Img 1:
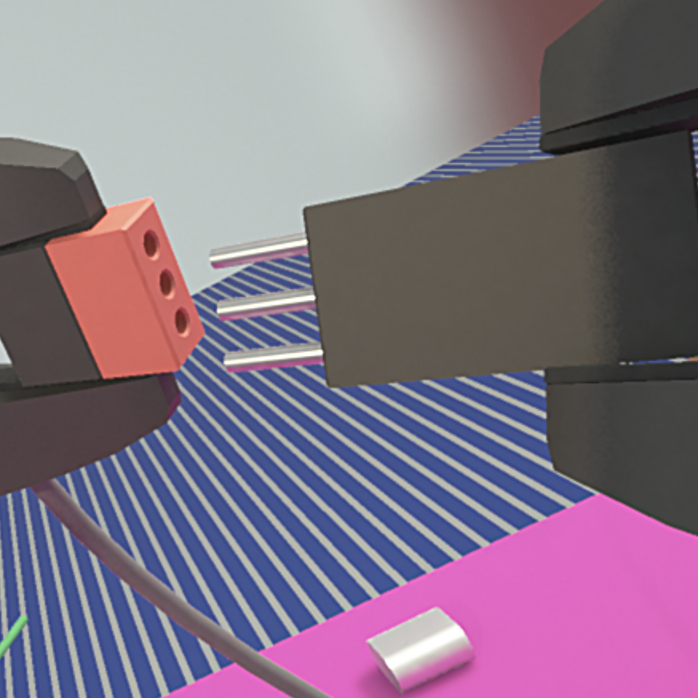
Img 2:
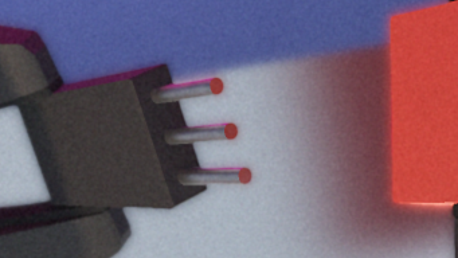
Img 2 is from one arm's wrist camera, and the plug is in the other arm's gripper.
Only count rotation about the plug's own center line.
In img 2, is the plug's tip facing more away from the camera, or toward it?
Toward

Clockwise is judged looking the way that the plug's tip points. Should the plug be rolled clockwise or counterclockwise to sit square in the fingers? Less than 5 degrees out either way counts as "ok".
Clockwise

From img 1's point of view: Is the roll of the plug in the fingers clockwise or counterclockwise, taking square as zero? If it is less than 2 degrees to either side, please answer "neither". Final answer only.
Counterclockwise

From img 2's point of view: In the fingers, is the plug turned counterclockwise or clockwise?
Clockwise
